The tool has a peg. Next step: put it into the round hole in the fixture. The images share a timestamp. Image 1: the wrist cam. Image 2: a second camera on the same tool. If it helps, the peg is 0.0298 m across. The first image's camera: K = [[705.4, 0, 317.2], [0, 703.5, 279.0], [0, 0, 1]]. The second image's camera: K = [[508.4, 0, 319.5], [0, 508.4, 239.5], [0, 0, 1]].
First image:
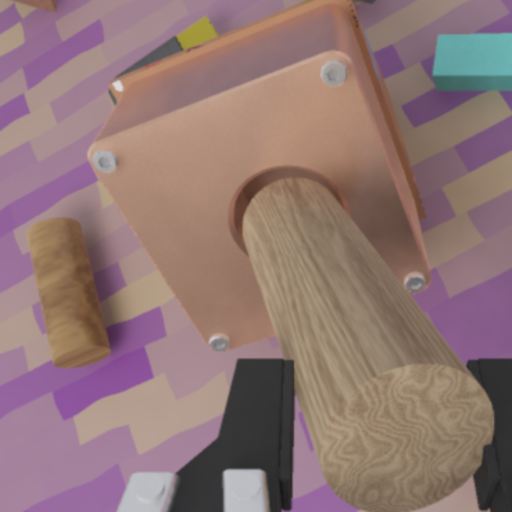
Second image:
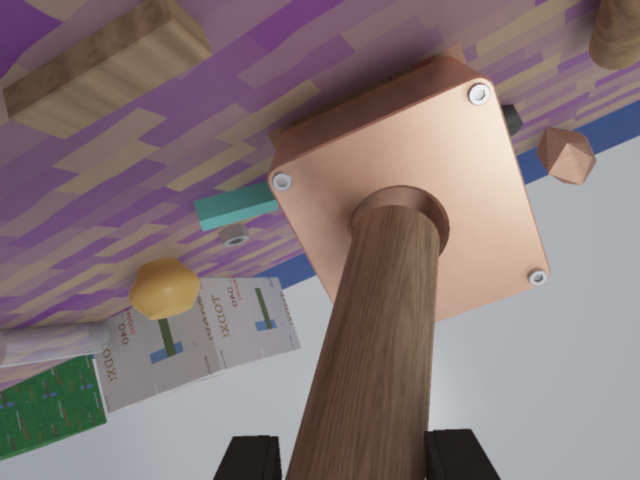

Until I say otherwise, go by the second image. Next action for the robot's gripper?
Swing the peg's back end 15 degrees right and 8 degrees towards the camera, pivoting on its tip. Move the peg 0.14 cm right. Then guide it straight in.
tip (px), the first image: [293, 226]
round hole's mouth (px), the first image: [289, 220]
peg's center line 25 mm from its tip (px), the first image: [310, 259]
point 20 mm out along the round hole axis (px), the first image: [286, 258]
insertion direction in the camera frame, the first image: [0.00, -0.58, 0.81]
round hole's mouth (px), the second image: [398, 233]
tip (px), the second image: [395, 240]
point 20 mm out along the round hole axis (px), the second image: [405, 260]
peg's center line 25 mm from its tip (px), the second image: [387, 289]
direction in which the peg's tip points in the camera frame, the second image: [0.22, -0.61, 0.76]
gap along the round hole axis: 0.44 cm
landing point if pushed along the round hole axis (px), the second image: [394, 235]
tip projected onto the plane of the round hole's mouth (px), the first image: [293, 219]
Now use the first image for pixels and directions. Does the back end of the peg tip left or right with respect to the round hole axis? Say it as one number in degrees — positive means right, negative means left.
12
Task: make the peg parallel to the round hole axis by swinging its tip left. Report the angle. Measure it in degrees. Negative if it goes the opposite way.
-12
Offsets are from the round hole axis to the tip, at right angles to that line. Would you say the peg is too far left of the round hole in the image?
No
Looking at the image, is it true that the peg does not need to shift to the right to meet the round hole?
Yes
